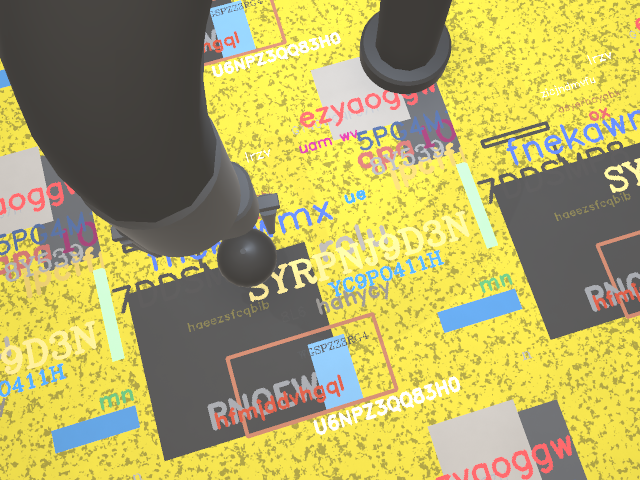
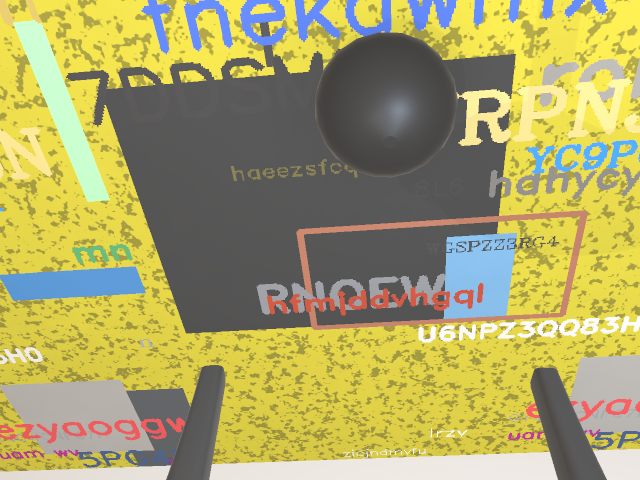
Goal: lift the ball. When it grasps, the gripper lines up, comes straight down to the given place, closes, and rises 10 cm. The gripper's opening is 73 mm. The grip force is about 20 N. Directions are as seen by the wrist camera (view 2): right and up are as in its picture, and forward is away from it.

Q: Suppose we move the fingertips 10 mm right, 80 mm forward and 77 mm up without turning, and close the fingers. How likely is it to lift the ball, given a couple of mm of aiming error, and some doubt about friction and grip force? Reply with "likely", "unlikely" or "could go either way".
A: could go either way
